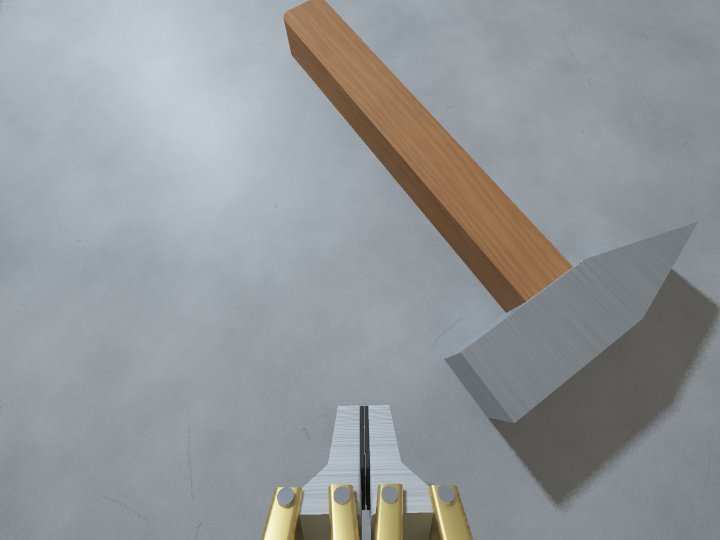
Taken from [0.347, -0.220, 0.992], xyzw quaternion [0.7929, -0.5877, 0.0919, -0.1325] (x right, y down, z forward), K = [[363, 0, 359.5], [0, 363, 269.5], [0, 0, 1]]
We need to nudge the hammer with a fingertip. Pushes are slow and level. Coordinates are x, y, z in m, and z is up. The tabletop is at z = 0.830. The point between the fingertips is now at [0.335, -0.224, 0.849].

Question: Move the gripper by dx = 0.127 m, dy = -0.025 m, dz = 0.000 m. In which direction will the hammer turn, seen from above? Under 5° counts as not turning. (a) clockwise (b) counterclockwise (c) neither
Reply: a

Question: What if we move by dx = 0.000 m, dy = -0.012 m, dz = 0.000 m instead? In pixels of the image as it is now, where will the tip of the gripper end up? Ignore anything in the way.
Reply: [395, 437]

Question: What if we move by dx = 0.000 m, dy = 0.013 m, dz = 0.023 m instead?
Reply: [323, 420]
